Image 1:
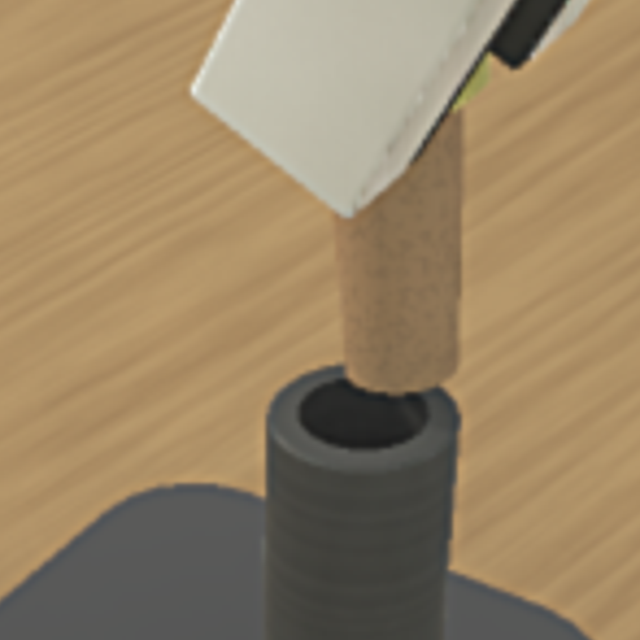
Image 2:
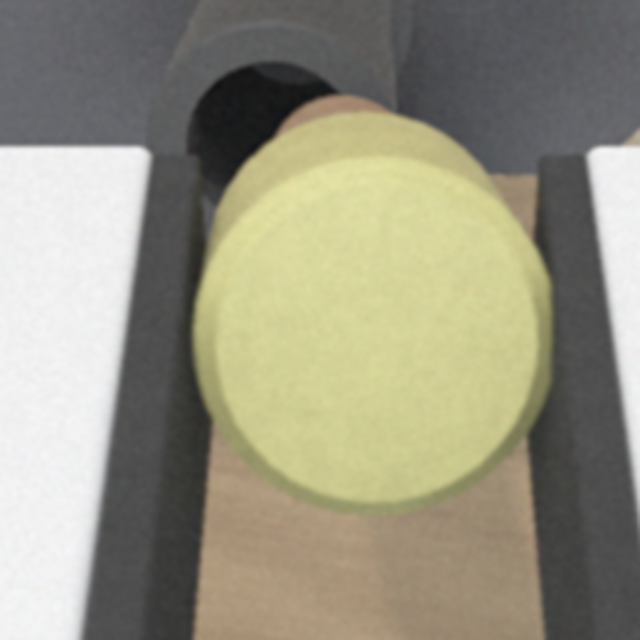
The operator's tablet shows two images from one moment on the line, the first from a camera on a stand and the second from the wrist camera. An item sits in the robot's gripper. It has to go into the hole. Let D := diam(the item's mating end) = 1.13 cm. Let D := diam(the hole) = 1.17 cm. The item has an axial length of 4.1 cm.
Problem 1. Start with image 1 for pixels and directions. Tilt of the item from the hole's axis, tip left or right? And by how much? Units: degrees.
right, 4 degrees
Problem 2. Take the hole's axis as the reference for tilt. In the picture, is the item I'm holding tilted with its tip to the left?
No
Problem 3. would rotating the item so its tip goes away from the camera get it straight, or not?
yes
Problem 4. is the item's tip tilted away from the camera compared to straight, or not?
no
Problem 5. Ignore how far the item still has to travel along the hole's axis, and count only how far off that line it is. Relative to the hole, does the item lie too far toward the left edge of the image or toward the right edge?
It lies too far toward the right edge.
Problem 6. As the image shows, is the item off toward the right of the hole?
Yes
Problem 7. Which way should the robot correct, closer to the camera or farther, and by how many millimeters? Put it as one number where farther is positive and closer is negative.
-3.8 mm
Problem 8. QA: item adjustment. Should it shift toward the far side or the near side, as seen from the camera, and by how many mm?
Near side, 3.8 mm
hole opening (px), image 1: (363, 412)
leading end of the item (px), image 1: (401, 366)
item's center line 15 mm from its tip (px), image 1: (397, 213)
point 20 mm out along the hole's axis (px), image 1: (372, 218)
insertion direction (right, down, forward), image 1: [0.11, 0.76, 0.64]
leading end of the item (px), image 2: (342, 170)
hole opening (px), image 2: (271, 145)
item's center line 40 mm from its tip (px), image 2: (376, 337)
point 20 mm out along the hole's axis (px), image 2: (252, 244)
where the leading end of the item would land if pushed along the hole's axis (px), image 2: (343, 159)
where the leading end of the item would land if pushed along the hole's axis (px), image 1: (400, 389)
